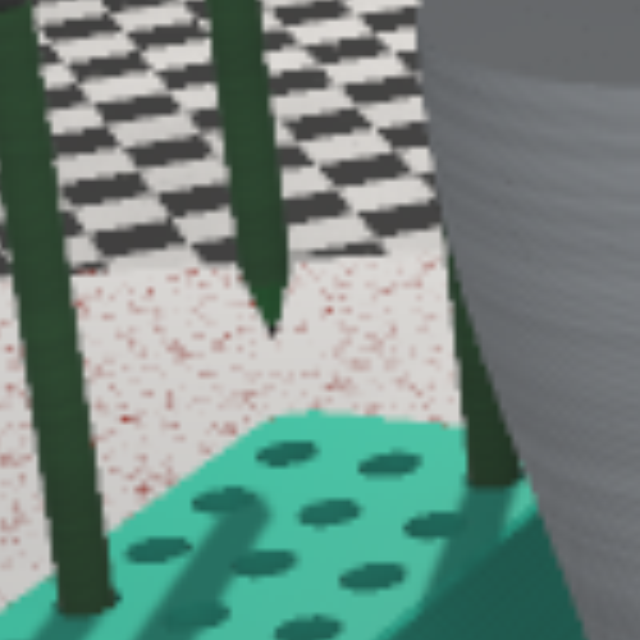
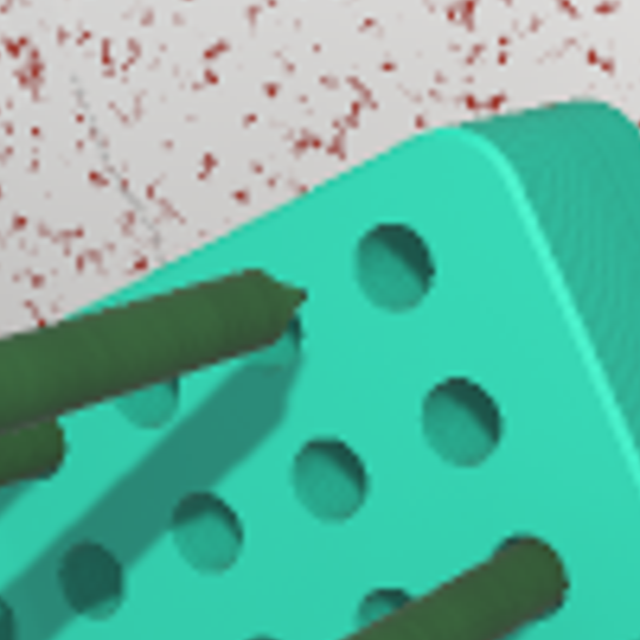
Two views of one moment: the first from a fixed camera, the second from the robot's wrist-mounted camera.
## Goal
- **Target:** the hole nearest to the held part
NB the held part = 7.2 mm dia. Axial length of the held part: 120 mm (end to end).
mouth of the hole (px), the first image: (287, 453)
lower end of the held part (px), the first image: (273, 337)
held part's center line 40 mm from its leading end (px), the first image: (240, 67)
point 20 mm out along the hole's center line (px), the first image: (271, 322)
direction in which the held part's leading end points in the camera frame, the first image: [0.04, 0.94, 0.33]
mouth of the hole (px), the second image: (393, 267)
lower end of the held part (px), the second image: (305, 294)
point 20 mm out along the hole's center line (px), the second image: (292, 297)
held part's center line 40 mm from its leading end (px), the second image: (54, 369)
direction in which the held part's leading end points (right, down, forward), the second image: [0.62, -0.18, 0.76]
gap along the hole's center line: 18 mm
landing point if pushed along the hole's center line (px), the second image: (393, 267)
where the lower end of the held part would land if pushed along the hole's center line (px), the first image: (287, 453)
